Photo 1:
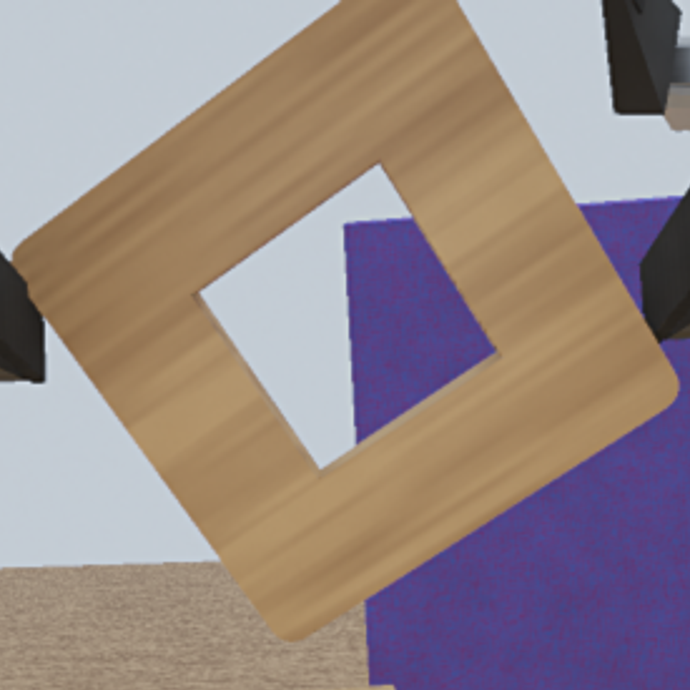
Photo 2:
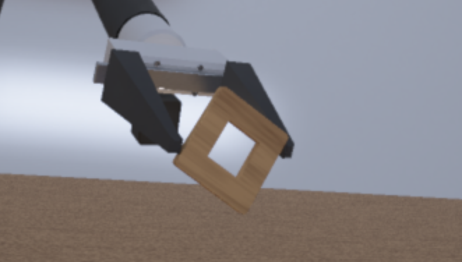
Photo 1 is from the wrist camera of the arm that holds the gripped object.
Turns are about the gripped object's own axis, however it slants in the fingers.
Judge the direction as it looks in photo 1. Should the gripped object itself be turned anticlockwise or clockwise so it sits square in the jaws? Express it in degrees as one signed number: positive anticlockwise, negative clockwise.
-30
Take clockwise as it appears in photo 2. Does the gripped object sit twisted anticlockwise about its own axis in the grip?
no
